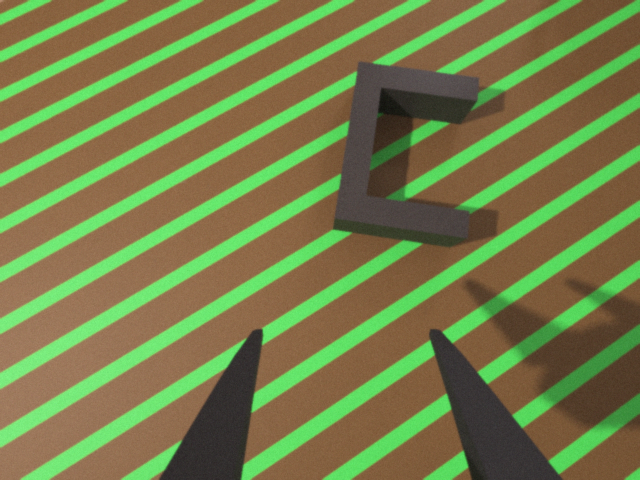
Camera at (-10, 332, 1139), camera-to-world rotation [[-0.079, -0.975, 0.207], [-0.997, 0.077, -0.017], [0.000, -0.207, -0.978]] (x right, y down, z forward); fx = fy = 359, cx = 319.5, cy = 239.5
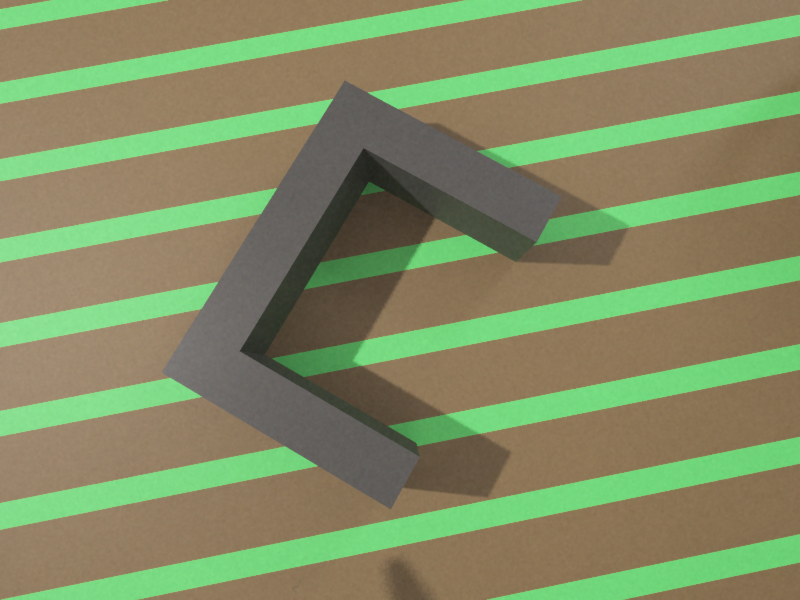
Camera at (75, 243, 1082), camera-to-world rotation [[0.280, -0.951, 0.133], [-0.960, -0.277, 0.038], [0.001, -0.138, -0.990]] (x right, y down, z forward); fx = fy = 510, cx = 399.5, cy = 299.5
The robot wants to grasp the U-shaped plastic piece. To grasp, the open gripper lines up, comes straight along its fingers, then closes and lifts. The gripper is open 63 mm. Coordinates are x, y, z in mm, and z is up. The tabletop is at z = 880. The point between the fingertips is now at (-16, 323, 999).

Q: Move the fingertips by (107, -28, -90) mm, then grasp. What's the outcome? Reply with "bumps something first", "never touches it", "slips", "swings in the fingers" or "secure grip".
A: secure grip

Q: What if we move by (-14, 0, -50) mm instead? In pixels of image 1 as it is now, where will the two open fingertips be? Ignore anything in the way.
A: (279, 356) and (403, 356)

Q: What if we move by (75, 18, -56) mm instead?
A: (241, 195) and (351, 195)

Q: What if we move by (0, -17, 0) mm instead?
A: (308, 328) and (474, 328)

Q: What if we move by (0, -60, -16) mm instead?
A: (410, 318) and (559, 318)

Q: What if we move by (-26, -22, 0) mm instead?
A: (326, 400) and (499, 400)

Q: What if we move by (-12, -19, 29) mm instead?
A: (315, 373) and (529, 373)

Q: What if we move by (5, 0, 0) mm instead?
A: (262, 318) and (427, 318)
